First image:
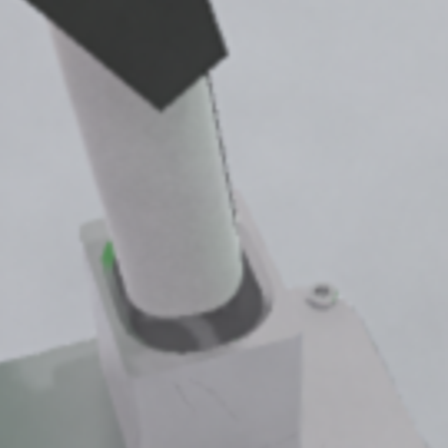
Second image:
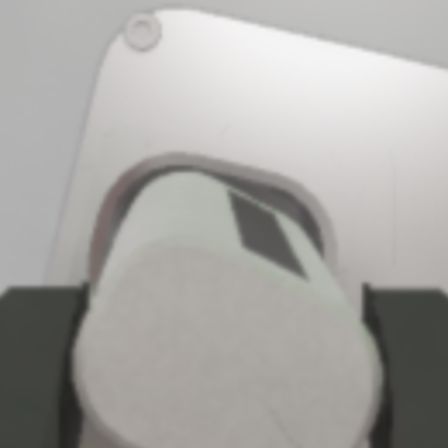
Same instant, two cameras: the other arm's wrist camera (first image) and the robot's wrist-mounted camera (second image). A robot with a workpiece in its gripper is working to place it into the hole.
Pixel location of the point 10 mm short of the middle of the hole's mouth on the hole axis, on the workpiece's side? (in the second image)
[213, 259]
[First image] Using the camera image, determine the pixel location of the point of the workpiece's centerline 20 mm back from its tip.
[161, 164]
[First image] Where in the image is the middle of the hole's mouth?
[186, 276]
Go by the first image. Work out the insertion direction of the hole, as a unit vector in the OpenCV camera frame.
[0.05, 0.70, 0.71]
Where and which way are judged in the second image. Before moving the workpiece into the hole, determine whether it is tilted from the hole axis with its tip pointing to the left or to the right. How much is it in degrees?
Left, 1 deg
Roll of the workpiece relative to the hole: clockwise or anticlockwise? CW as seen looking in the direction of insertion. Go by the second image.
Clockwise
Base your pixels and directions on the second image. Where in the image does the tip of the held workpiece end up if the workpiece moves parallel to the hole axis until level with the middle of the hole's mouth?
[214, 260]
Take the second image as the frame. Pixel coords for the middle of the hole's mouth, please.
[213, 258]
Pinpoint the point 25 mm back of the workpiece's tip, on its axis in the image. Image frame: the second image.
[218, 293]
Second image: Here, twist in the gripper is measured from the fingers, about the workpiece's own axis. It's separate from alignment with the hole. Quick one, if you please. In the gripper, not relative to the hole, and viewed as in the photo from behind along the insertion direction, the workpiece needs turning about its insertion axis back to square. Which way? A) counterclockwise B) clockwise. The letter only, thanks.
A
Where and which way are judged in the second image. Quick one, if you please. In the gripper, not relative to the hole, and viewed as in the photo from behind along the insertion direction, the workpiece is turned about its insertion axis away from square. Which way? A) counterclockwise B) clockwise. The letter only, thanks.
B
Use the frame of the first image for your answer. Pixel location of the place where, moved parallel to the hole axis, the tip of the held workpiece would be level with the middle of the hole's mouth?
[185, 277]
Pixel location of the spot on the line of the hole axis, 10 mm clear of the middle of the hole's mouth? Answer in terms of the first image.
[182, 230]
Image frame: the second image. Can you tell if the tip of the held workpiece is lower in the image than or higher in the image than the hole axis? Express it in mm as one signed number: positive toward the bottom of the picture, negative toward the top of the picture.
+0.3
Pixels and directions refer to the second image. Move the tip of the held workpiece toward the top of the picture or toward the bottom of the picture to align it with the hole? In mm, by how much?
Up, 0.3 mm
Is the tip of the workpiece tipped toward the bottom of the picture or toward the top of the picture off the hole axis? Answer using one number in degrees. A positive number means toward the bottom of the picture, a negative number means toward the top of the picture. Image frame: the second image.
-6
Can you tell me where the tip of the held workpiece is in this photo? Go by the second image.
[214, 261]
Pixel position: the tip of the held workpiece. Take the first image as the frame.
[183, 255]
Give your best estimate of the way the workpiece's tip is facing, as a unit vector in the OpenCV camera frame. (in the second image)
[-0.06, 0.09, 0.99]
